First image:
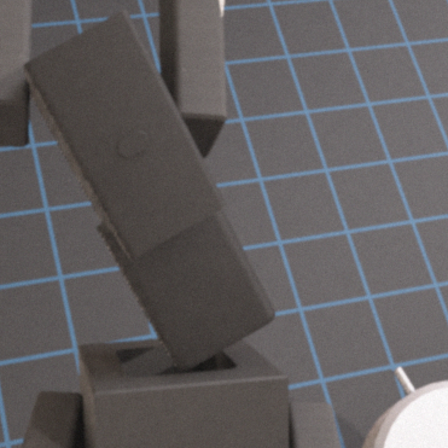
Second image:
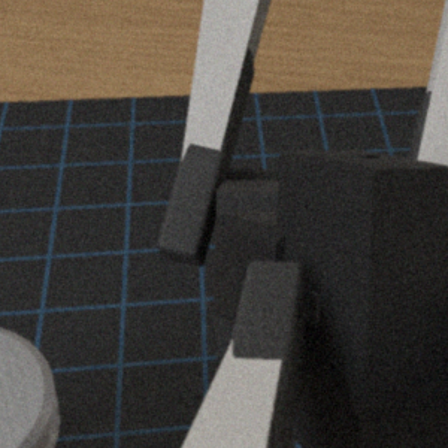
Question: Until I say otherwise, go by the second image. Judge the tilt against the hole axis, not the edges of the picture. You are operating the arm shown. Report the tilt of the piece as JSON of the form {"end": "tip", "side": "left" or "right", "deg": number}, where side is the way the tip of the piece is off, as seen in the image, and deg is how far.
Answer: {"end": "tip", "side": "left", "deg": 26}
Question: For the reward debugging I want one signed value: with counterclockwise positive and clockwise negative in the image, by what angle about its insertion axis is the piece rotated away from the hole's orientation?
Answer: -2°
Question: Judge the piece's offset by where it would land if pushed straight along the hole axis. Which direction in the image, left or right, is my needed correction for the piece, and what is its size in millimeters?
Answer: Right, 6.8 mm
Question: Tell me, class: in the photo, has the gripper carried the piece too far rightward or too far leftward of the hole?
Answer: It has carried it too far leftward.
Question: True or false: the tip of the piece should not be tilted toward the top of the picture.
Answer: True
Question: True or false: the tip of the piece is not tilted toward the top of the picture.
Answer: False
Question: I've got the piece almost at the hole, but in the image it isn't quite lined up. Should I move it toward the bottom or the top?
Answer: bottom
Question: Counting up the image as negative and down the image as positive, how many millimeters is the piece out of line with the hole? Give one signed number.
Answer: -3.4 mm
